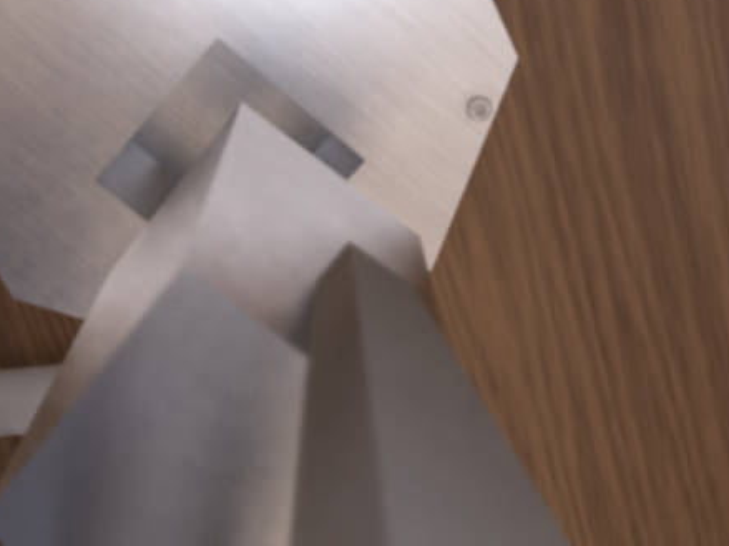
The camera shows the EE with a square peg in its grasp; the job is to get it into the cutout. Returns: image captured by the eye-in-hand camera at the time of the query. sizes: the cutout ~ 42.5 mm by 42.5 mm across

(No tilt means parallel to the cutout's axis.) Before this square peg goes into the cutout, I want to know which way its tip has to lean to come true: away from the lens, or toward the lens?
Toward the lens

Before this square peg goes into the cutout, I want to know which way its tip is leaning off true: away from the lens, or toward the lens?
Away from the lens

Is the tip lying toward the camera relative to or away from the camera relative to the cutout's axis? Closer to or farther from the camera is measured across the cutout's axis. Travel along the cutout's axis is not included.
Away

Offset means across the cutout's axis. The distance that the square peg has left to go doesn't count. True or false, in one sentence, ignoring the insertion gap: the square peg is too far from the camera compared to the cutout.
True, it is too far from the camera.

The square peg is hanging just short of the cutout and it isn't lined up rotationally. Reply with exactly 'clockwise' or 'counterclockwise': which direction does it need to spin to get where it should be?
clockwise
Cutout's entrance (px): (229, 170)
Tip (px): (263, 253)
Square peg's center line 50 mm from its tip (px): (243, 374)
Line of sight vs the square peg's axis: 20°
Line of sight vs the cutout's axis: 19°
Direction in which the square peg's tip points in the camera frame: [0.07, -0.25, 0.96]
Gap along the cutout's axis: 40.0 mm
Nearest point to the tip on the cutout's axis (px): (223, 239)
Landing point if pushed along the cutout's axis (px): (263, 182)
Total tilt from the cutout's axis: 4°
